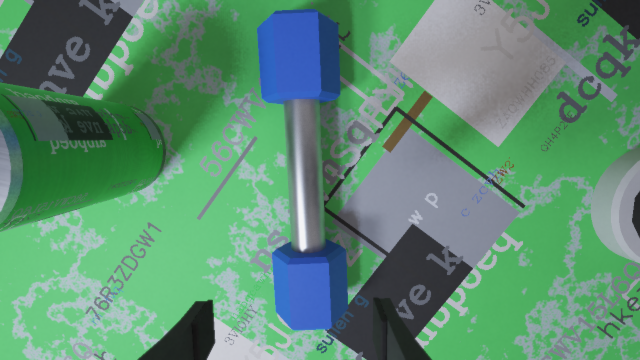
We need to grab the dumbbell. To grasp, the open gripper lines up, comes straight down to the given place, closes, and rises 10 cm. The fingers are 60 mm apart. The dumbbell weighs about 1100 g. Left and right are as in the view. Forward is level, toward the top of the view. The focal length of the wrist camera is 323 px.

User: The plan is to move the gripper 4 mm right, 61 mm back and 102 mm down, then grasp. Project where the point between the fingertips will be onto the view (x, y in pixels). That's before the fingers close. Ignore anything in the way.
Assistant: (310, 320)

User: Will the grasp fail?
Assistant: Yes.

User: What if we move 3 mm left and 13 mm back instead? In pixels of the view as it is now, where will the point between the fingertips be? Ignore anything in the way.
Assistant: (285, 351)

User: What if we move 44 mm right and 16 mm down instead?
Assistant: (400, 298)

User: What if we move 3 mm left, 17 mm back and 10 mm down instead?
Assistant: (289, 344)

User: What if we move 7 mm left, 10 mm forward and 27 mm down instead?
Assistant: (283, 267)

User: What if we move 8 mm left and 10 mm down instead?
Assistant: (276, 306)

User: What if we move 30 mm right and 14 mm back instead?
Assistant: (372, 352)

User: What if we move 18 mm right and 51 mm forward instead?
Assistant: (342, 185)
